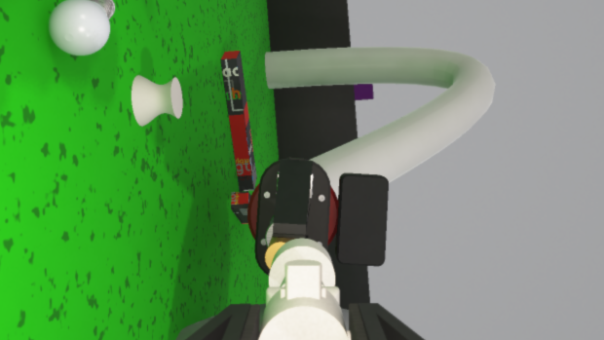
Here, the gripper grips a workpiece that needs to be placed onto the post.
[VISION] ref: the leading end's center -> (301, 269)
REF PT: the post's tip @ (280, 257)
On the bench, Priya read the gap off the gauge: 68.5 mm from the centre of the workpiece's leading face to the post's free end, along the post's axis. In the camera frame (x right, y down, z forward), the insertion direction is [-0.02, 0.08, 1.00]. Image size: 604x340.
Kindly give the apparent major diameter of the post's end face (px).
31
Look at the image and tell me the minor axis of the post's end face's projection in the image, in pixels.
30
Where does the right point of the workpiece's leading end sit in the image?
(332, 269)
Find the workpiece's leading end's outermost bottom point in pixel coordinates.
(301, 300)
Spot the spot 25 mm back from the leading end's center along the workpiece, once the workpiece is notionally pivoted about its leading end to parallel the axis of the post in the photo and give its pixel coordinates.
(301, 286)
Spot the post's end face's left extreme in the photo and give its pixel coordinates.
(265, 257)
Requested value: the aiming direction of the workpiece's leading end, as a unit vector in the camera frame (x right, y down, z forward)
[-0.03, 0.06, 1.00]
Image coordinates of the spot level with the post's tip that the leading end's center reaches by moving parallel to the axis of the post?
(302, 238)
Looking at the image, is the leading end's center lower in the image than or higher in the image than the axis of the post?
higher
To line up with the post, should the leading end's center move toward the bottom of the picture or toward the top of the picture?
down
